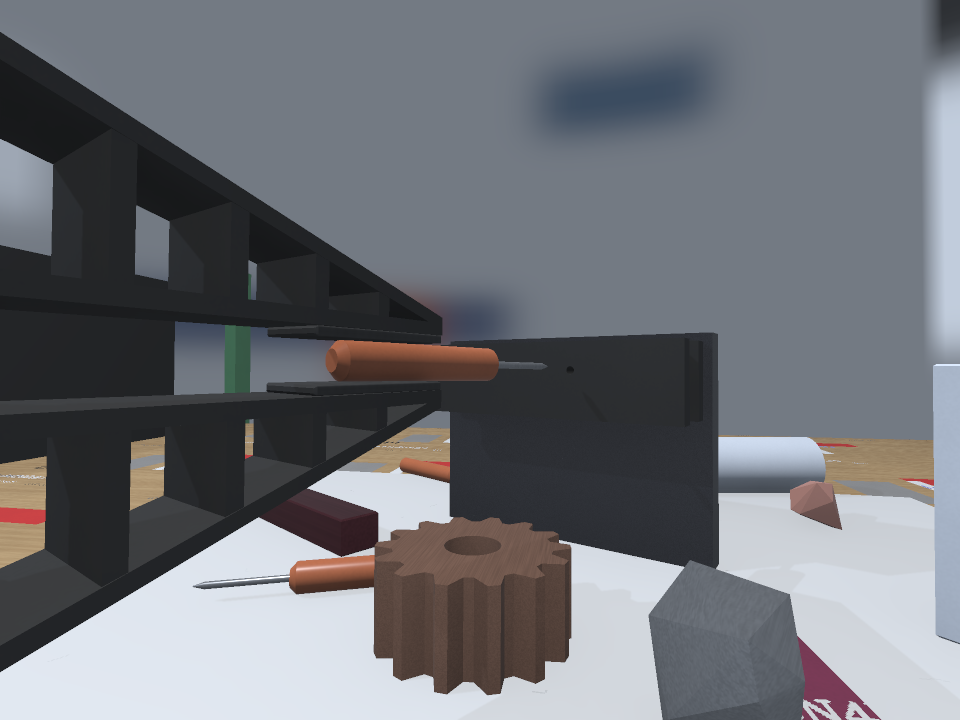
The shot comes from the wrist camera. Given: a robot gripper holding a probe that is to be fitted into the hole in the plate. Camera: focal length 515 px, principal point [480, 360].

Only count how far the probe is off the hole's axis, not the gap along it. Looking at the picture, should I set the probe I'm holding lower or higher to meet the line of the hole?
lower
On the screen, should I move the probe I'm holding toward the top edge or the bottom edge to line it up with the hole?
bottom
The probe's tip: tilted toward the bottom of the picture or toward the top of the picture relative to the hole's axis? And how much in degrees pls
1 degree down
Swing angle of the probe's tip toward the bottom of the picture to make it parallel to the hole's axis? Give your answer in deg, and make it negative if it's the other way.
-1
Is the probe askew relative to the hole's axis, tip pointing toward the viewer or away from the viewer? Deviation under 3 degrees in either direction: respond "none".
toward
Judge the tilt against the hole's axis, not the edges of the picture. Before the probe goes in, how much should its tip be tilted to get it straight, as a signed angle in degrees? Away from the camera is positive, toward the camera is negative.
+10°
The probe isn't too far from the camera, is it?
Yes, it is.
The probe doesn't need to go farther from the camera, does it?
No, it doesn't.
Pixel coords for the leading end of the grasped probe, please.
[547, 366]
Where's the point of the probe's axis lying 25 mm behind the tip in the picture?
[495, 364]
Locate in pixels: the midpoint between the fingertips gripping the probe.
[417, 362]
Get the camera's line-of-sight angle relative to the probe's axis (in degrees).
37
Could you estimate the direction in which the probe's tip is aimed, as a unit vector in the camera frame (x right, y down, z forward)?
[0.70, 0.03, 0.71]
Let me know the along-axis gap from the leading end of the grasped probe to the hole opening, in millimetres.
10
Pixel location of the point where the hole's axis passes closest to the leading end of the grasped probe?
[557, 370]
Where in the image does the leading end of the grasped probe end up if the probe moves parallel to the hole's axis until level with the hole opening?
[560, 366]
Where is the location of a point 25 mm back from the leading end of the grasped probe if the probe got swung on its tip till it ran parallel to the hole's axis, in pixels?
[506, 365]
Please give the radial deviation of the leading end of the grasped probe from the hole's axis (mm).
4
